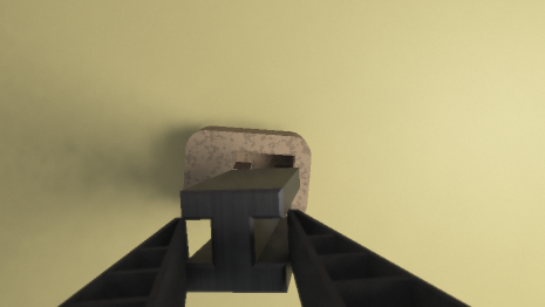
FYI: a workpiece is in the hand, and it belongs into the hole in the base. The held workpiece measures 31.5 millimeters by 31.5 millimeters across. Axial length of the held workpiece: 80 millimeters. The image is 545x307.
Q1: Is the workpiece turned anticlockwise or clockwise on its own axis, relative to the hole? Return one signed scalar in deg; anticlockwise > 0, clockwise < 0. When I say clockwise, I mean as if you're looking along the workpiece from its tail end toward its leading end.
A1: 7.1

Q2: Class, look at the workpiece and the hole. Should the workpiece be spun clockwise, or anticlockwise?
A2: clockwise
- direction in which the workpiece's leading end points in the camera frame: [0.15, -0.06, 0.99]
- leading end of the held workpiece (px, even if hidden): [267, 201]
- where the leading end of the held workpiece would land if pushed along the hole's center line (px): [267, 187]

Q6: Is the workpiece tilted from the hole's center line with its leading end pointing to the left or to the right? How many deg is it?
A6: 7.1° right
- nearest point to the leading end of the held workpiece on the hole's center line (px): [260, 196]
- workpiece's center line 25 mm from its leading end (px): [259, 211]

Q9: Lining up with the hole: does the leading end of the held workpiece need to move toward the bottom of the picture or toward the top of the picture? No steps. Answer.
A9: up

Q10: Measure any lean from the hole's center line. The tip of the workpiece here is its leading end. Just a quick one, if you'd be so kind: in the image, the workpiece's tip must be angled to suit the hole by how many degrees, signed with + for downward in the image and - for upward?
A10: -5.5°

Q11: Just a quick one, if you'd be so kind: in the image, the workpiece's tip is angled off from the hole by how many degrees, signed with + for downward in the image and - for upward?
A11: +5.5°
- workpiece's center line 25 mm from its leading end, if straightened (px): [266, 216]
